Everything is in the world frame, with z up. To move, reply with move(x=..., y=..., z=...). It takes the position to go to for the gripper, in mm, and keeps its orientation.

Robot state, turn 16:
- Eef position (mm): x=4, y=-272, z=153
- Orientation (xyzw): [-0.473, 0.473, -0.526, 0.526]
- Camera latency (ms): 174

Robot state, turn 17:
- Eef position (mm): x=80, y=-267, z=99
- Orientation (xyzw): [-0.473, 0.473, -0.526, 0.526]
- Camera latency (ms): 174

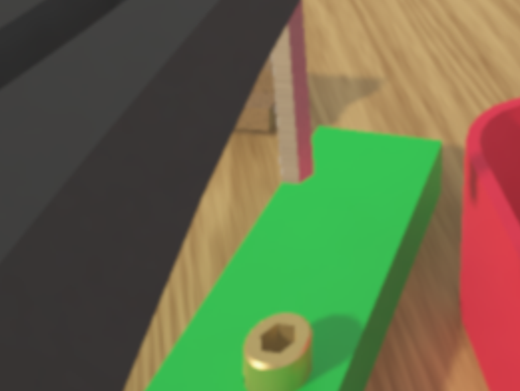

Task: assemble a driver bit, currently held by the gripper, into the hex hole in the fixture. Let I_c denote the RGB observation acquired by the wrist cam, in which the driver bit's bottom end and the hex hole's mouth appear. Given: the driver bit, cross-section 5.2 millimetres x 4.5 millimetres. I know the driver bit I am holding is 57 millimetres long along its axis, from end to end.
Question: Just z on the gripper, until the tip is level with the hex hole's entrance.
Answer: move(x=80, y=-267, z=69)

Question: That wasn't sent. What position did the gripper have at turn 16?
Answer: x=4, y=-272, z=153
